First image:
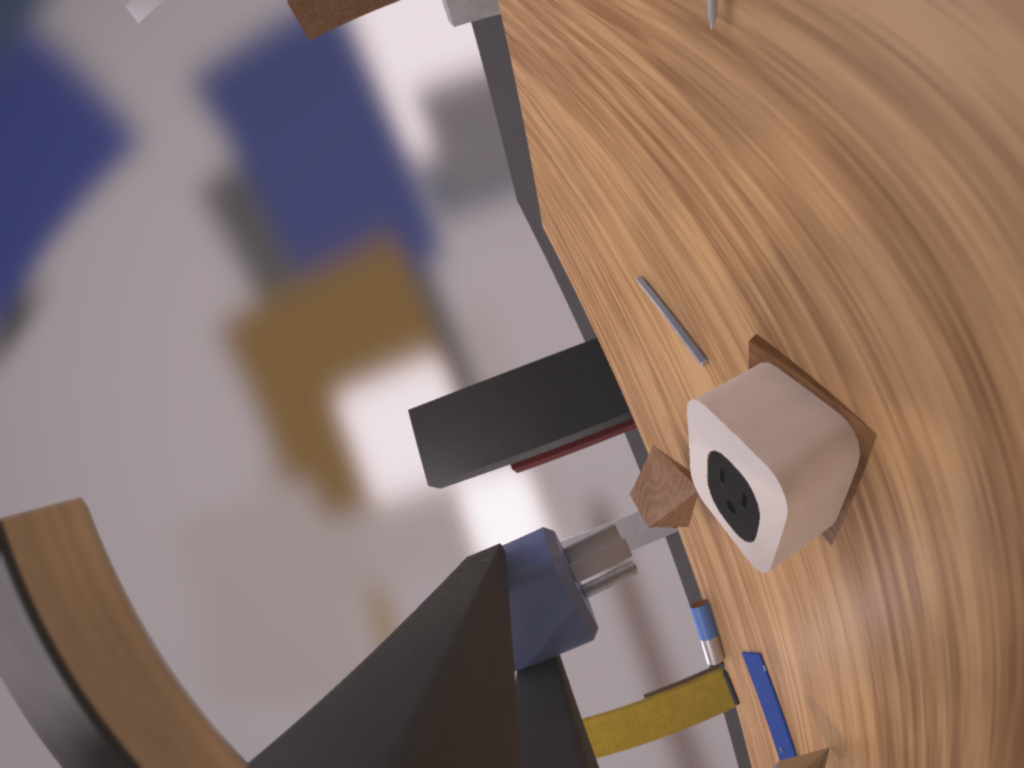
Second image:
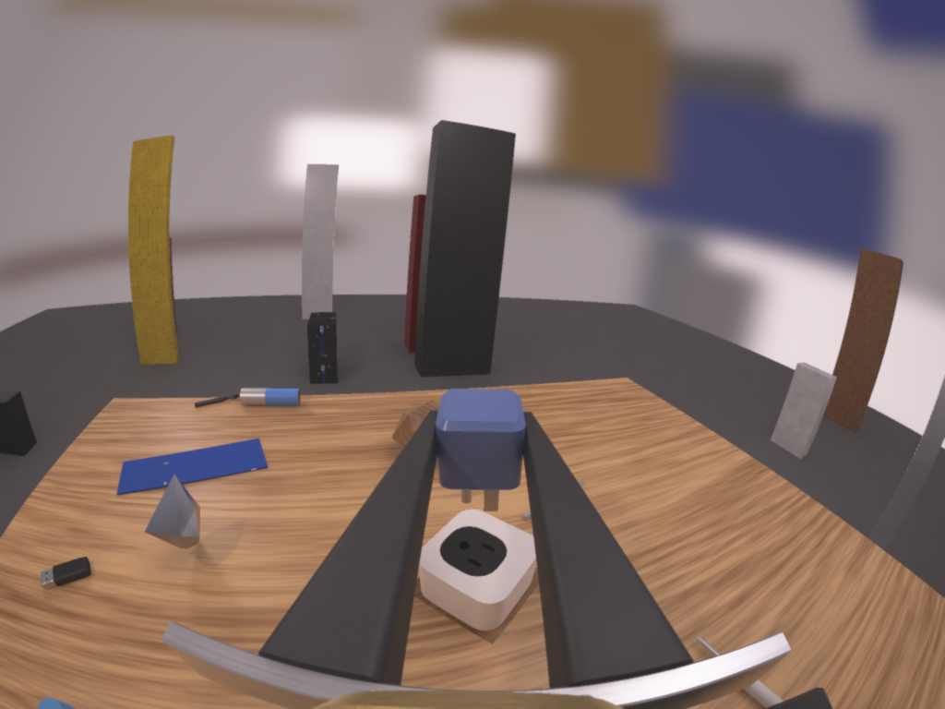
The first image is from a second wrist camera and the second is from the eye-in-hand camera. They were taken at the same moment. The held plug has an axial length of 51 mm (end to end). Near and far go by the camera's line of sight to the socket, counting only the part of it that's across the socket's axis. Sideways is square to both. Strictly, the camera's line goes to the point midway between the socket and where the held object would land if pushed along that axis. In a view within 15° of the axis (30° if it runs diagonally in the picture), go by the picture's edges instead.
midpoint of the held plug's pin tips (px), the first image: [629, 552]
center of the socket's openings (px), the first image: [731, 497]
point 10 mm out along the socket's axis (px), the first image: [706, 512]
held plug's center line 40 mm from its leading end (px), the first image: [512, 605]
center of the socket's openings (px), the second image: [473, 550]
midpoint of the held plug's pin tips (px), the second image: [479, 501]
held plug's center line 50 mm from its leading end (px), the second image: [480, 407]
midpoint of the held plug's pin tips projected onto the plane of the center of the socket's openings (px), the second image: [475, 551]
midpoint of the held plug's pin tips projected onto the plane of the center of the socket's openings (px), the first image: [732, 496]
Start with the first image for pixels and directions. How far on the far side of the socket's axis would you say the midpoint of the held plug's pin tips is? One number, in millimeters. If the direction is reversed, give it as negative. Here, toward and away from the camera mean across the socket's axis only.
-1
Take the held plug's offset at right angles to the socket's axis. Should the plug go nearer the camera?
No
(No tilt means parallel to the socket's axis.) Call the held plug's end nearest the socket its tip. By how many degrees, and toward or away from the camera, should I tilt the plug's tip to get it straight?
3 degrees, away from the camera.
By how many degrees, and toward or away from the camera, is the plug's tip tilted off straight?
3 degrees, toward the camera.
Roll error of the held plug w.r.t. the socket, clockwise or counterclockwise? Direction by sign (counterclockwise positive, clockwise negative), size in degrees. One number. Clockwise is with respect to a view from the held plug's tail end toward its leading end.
+33
